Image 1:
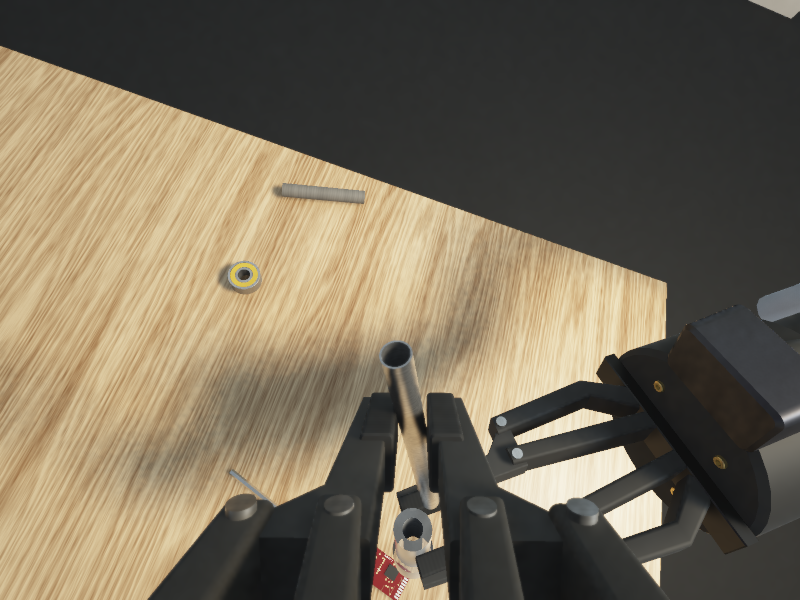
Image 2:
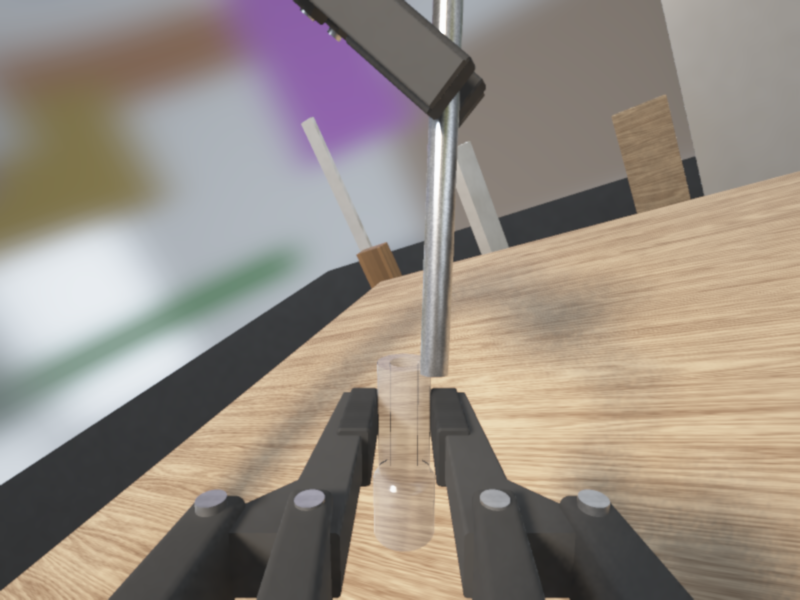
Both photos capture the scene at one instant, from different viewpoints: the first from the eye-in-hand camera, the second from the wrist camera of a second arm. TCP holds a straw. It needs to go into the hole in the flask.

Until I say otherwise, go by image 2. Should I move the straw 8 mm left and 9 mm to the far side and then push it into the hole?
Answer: Not yet. Tilt the straw's tail end 5 degrees to the near side, pivoting on its tip. Then make that move, and slide it straight in.
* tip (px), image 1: (430,499)
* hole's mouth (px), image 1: (412,529)
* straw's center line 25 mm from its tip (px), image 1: (425,477)
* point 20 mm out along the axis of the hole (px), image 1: (412,514)
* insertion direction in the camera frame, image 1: [0.01, 0.66, 0.75]
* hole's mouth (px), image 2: (404,362)
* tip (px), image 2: (434,373)
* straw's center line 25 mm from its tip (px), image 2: (437,271)
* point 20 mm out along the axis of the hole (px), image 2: (404,288)
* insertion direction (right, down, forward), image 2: [0.00, 0.98, 0.19]
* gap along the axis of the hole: 0 mm
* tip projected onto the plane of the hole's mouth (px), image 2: (434,375)
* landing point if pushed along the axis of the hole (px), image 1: (430,500)
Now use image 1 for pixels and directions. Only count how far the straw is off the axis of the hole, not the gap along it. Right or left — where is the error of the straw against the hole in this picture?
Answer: Right
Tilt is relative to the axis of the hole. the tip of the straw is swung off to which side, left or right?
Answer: right
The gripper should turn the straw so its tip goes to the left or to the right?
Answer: So the tip goes to the left.
